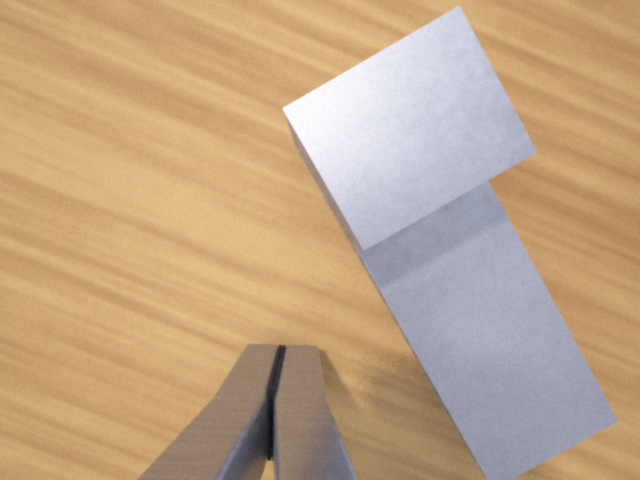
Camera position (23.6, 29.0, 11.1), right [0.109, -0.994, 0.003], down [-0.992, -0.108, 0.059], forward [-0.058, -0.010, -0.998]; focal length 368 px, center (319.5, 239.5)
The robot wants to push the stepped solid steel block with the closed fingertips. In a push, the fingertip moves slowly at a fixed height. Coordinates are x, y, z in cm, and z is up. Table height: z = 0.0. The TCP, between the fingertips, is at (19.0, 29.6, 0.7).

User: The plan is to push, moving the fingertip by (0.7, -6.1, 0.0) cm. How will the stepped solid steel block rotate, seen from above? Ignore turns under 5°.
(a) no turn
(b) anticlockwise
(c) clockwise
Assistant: b
